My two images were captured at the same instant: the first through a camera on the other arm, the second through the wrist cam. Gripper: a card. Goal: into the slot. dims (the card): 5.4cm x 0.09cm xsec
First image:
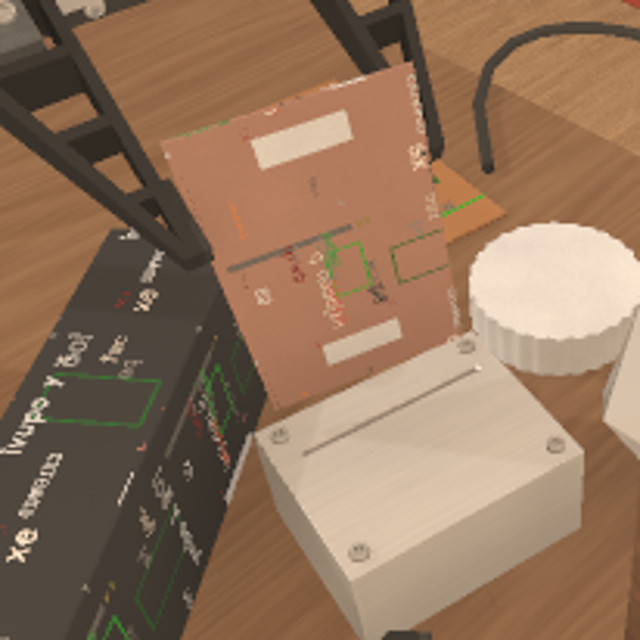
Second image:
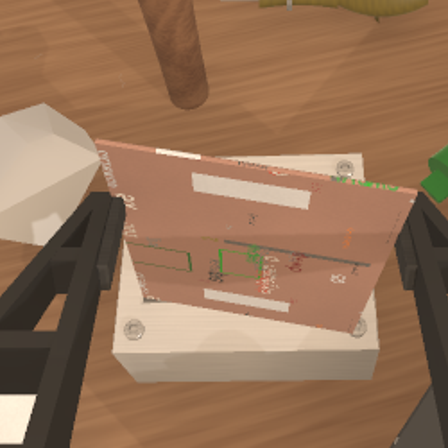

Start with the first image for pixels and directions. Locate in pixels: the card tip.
(370, 372)
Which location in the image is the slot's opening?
(393, 408)
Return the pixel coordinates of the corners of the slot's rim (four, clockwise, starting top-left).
(304, 449), (473, 367), (476, 370), (307, 453)
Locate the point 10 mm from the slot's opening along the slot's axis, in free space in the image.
(389, 384)
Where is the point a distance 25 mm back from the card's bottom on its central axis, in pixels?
(351, 308)
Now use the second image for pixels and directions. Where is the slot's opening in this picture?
(243, 296)
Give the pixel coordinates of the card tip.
(247, 313)
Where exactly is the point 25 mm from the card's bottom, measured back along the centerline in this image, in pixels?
(248, 282)
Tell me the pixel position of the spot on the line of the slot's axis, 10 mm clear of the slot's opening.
(240, 284)
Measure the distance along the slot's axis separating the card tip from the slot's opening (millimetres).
9.4 mm
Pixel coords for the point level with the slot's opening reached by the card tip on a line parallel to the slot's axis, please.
(249, 323)
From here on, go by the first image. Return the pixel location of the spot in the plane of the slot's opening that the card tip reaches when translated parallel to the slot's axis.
(374, 395)
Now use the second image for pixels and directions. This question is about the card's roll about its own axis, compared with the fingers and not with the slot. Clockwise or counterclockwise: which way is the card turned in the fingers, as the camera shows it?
clockwise
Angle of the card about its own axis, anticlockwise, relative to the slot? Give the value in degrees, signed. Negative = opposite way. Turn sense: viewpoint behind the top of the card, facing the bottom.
-9
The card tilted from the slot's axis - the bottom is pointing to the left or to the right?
left
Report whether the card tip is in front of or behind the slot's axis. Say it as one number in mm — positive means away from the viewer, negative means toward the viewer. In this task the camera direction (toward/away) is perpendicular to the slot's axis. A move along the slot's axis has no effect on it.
-7.4
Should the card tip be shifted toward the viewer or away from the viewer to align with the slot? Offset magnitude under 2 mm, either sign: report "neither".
away
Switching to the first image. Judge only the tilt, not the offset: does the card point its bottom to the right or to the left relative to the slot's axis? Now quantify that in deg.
right, 4°
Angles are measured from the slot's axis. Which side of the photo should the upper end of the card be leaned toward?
The right.
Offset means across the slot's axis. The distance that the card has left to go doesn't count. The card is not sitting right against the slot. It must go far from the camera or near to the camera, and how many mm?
Near to the camera, by 5.9 mm.
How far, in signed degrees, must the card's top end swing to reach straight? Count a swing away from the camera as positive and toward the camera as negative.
+2°
